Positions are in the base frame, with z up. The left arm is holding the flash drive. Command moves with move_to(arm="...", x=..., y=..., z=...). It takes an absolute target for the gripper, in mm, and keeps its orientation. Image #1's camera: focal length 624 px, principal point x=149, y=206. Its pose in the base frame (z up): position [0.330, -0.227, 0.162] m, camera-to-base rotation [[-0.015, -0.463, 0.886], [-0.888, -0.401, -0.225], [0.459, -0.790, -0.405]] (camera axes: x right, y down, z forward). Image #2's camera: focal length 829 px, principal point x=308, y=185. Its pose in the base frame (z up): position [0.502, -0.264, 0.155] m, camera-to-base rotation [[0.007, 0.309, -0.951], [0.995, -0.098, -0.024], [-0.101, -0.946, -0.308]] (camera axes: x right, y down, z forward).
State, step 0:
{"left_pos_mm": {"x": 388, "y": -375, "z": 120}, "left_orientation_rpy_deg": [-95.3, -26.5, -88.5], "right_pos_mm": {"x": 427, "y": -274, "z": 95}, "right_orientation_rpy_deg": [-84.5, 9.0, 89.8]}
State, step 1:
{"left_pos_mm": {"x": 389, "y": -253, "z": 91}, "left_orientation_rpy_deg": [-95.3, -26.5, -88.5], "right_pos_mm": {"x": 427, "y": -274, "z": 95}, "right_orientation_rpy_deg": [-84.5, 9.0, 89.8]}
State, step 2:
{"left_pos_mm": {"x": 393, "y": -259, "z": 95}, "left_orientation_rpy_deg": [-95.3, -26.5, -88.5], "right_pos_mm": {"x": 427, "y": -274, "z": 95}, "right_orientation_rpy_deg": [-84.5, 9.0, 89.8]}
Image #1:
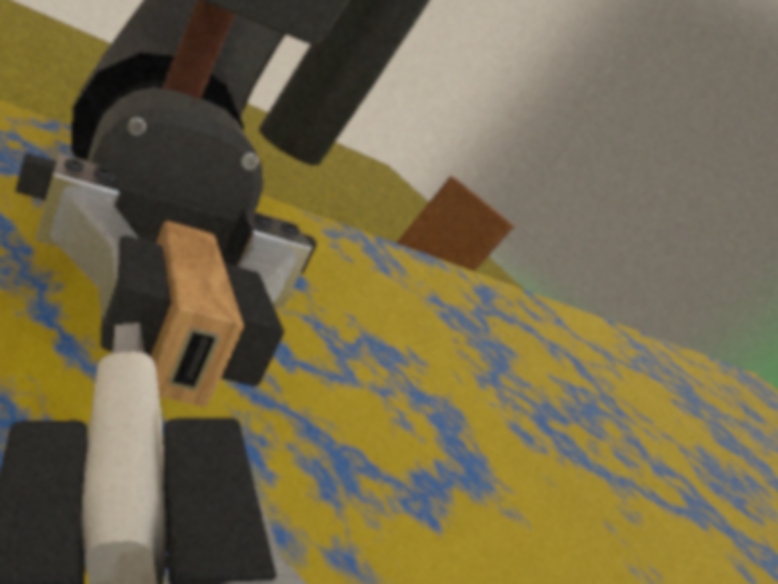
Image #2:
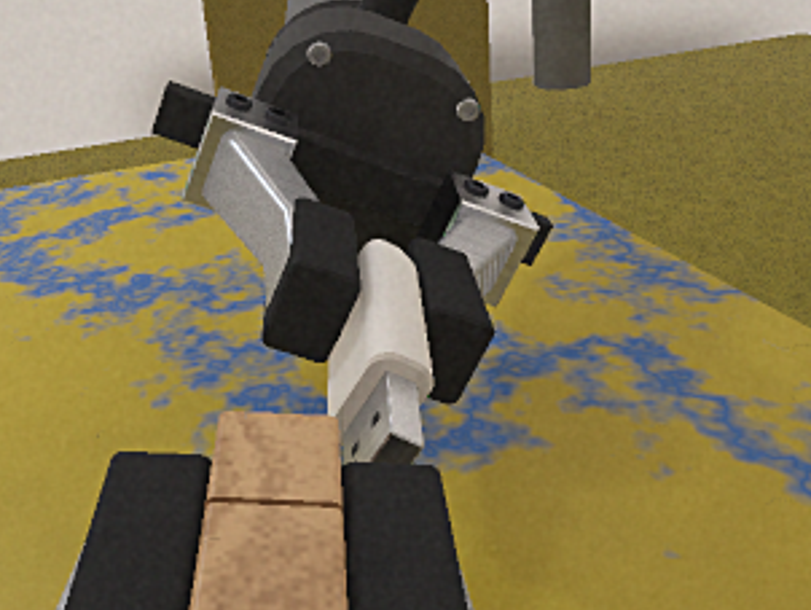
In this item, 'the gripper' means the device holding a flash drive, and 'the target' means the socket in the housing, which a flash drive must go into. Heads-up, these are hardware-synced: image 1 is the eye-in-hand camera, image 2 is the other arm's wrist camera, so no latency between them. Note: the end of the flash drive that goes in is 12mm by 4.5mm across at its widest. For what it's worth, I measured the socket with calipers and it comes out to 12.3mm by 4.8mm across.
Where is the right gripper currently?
{"x": 427, "y": -274, "z": 95}
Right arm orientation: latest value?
[-84.5, 9.0, 89.8]
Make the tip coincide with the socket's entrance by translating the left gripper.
move_to(arm="left", x=395, y=-271, z=97)
